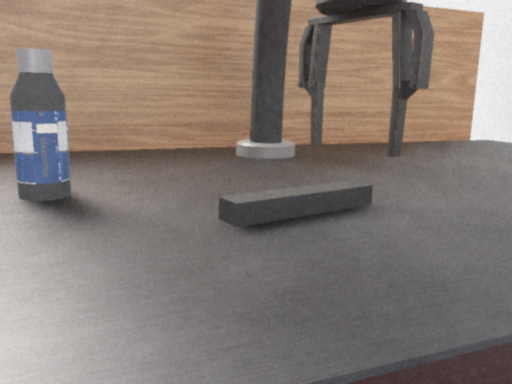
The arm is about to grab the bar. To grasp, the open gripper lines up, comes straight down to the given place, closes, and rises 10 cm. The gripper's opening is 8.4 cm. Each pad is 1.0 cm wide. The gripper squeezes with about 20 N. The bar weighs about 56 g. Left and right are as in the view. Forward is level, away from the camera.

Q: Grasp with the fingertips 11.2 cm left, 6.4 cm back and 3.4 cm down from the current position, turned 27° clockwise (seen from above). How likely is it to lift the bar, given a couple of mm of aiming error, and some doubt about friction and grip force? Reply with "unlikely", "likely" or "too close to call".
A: unlikely
